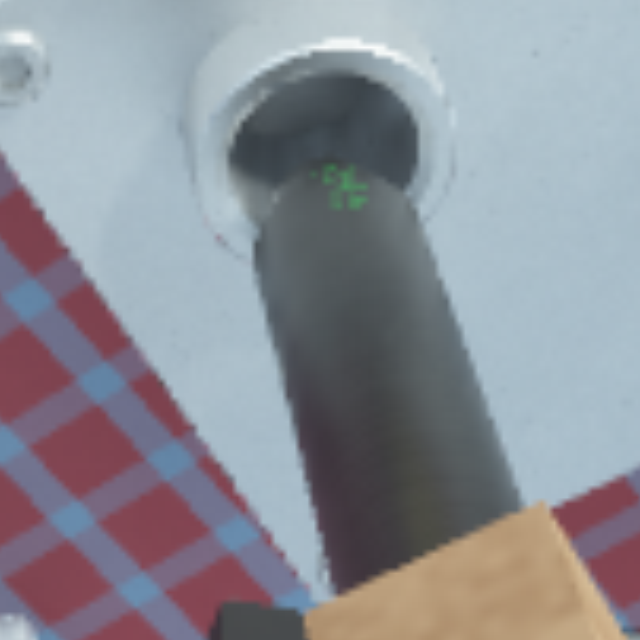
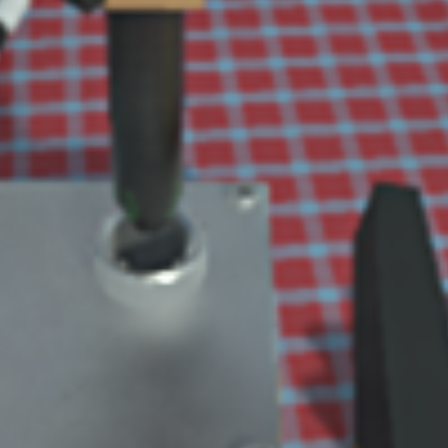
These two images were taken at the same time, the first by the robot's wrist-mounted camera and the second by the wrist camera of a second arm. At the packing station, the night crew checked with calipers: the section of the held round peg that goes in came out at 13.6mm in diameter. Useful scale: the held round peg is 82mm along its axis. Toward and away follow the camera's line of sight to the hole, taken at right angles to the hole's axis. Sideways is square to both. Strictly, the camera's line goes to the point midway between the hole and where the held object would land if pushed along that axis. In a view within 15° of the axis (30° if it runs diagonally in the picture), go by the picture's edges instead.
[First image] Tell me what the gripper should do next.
Shift the held round peg 1.0 mm right. Then slide it straight in.

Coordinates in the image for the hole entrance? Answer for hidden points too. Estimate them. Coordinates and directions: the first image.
(325, 166)

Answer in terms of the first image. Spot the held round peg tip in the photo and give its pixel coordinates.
(321, 197)

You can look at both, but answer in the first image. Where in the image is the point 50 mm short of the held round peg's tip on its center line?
(437, 579)

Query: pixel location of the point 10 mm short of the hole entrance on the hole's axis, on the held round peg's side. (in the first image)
(344, 227)

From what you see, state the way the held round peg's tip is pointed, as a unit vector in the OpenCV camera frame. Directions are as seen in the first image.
[0.00, -0.66, 0.75]

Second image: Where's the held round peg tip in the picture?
(148, 219)

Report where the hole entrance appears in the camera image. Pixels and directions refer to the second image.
(149, 236)

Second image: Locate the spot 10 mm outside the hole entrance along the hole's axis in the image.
(148, 200)

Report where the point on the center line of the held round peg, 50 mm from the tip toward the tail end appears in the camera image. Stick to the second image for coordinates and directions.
(144, 13)

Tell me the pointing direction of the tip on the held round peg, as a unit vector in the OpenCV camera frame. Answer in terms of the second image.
[0.01, 0.70, 0.72]

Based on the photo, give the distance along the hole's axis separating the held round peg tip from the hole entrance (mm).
3.9 mm

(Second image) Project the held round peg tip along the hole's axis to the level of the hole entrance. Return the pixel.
(148, 232)

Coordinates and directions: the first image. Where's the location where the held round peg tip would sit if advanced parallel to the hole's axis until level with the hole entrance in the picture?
(314, 174)

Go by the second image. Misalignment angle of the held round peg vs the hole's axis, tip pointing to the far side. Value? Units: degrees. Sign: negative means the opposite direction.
0
